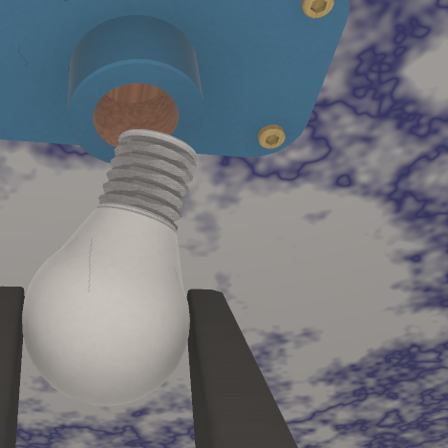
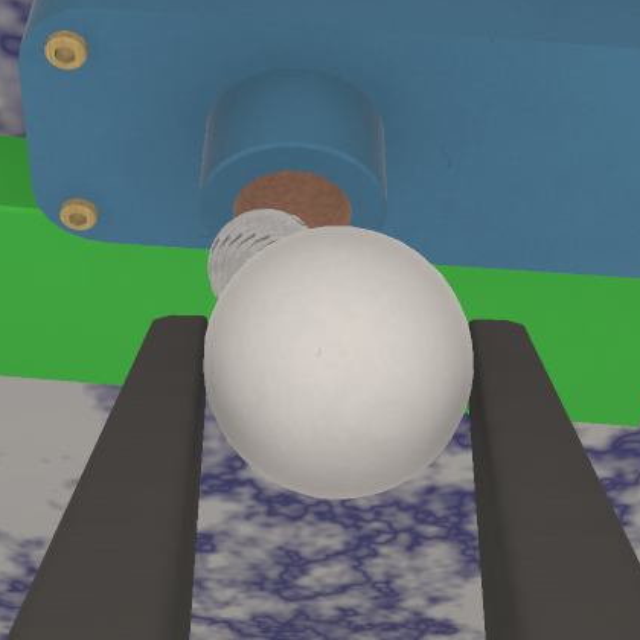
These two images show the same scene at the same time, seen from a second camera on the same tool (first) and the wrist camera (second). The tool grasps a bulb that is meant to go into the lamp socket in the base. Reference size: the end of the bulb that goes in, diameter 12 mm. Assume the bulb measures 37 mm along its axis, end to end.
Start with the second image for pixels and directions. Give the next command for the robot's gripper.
Tilt the bulb's back end 16° to the left and 30° away from the viewer, pivoting on its leading end. Move the bulb 3.1 mm to the right. Then push it straight in.
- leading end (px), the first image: [159, 146]
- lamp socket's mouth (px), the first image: [135, 118]
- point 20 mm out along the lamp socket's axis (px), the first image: [141, 214]
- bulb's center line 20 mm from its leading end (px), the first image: [118, 278]
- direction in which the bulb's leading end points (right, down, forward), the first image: [0.31, -0.92, 0.24]
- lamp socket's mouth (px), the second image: [292, 213]
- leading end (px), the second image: [261, 260]
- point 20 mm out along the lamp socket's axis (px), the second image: [288, 365]
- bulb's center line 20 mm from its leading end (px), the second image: [317, 333]
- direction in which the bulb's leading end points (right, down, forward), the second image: [-0.27, -0.26, 0.93]
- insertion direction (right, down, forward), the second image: [0.02, -0.71, 0.70]
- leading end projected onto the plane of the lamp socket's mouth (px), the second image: [263, 214]
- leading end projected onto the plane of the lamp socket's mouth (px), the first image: [156, 117]
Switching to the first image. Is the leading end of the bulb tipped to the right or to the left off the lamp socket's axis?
right
